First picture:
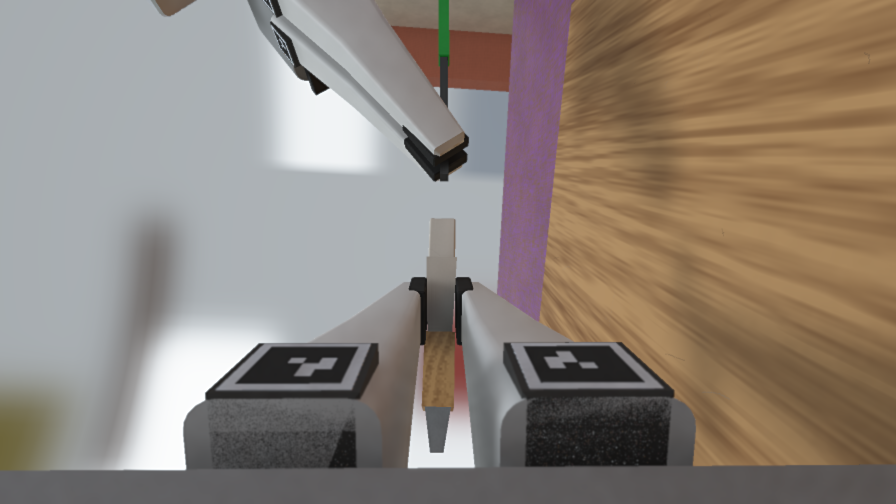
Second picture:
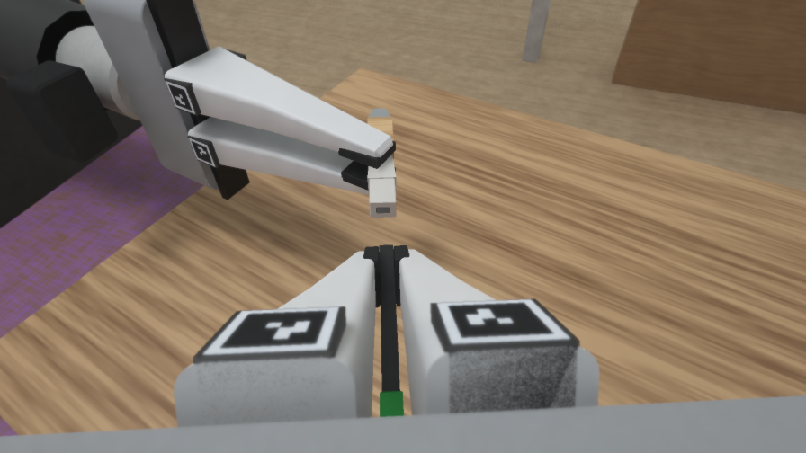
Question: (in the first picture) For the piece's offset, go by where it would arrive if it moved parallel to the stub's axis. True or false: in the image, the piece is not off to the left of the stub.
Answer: False
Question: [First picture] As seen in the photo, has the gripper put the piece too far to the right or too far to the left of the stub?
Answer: It has put it too far to the left.
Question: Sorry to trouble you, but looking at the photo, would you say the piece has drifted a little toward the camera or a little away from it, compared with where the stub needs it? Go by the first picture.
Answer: toward
